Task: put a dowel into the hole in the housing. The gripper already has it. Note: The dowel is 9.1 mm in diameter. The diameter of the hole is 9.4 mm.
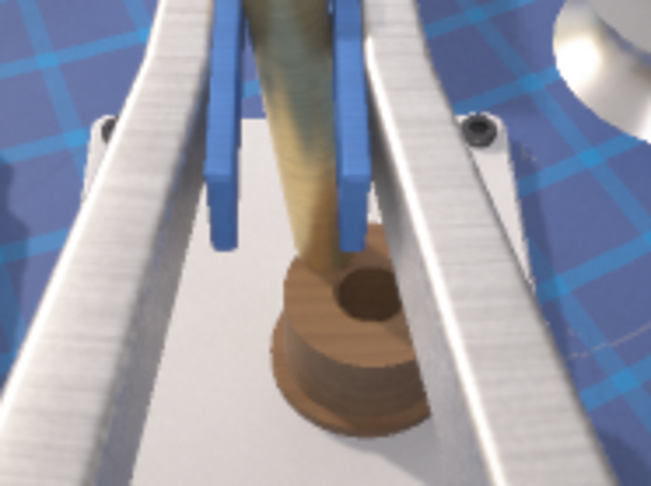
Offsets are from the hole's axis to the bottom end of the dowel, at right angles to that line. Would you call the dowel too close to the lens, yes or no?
No

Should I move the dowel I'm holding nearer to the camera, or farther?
I should move it nearer.

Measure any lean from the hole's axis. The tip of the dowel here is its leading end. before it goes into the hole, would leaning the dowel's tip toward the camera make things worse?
no

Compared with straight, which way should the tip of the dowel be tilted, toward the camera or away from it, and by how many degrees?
Toward the camera, 4.9°

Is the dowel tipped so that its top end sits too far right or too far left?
left

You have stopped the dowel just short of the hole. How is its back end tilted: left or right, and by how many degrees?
Left, 5.5°

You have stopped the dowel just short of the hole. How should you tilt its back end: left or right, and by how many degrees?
Right, 5.5°

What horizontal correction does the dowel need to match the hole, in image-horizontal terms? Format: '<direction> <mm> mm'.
right 7 mm
